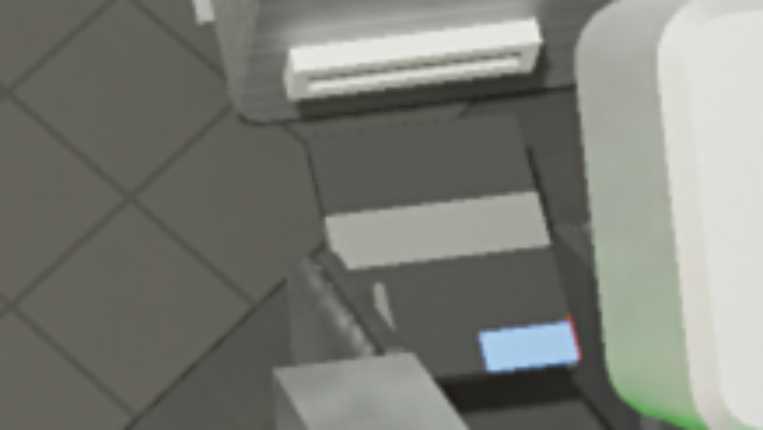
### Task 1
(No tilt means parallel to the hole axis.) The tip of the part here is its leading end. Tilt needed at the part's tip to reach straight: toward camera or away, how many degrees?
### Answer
Toward, 2°
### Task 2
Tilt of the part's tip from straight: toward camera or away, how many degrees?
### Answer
Away, 2°
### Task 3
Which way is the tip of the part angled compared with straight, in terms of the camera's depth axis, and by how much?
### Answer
Away from the camera, 2°
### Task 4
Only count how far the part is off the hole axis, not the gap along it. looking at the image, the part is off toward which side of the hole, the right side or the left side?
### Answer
the left side
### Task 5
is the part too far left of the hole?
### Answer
yes
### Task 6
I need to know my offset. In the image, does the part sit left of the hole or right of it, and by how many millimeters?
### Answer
Left of it, 2.1 mm
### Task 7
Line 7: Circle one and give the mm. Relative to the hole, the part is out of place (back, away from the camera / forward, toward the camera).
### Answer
Forward, toward the camera, 1.3 mm
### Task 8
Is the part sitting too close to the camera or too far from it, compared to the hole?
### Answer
Too close
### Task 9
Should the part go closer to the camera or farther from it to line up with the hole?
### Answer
Farther
